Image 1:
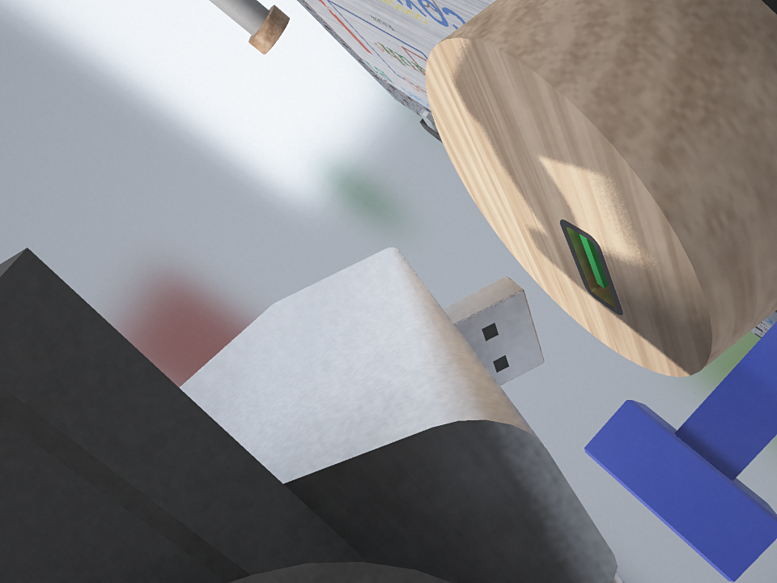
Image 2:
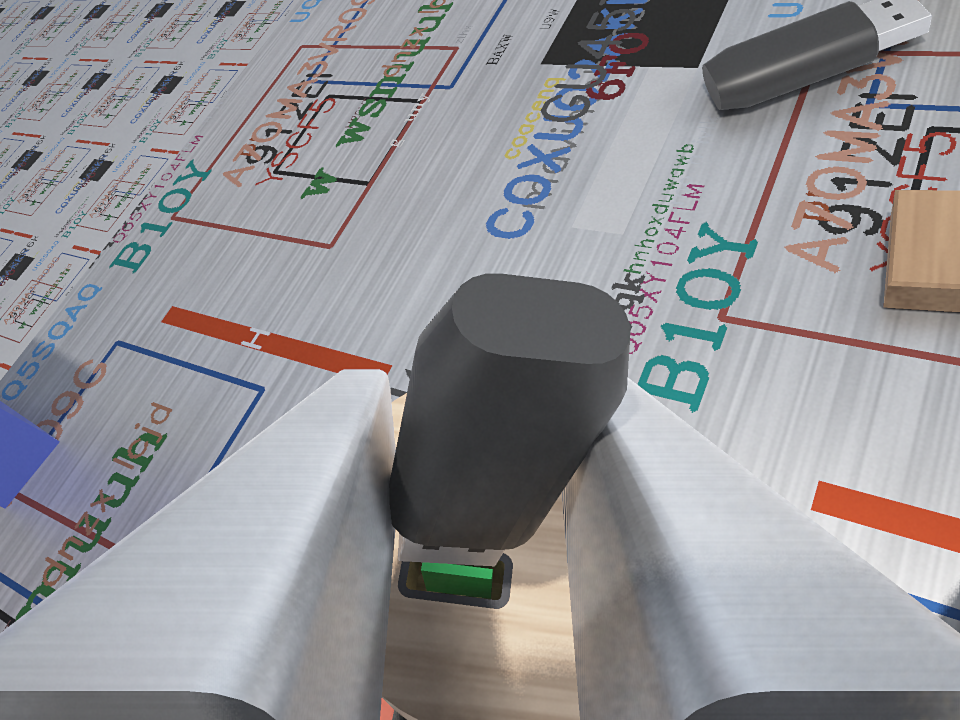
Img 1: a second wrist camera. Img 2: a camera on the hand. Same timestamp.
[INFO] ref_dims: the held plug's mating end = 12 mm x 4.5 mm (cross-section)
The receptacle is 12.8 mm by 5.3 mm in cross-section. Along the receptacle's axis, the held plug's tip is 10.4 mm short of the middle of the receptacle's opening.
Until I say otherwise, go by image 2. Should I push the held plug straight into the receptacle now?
No. Swing the held plug's tail end 11.2 degrees left, pivoting on its tip. Twist it 7.2 degrees clockwise, as seen from its tail end. Shift the held plug 0.5 mm right and 0.8 mm toward the camera. Then guide it straight in.
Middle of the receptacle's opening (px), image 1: (592, 268)
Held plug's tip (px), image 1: (526, 319)
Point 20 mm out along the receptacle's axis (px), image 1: (468, 364)
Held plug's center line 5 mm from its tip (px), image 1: (492, 337)
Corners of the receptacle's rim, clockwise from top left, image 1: (565, 225), (593, 241), (617, 310), (590, 291)
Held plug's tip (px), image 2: (447, 546)
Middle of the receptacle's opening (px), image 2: (455, 574)
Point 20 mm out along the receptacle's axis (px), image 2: (449, 527)
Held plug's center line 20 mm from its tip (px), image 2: (476, 476)
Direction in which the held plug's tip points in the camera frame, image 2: [-0.18, 0.55, 0.81]
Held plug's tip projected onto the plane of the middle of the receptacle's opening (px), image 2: (450, 569)
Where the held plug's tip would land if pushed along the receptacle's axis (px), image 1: (590, 270)
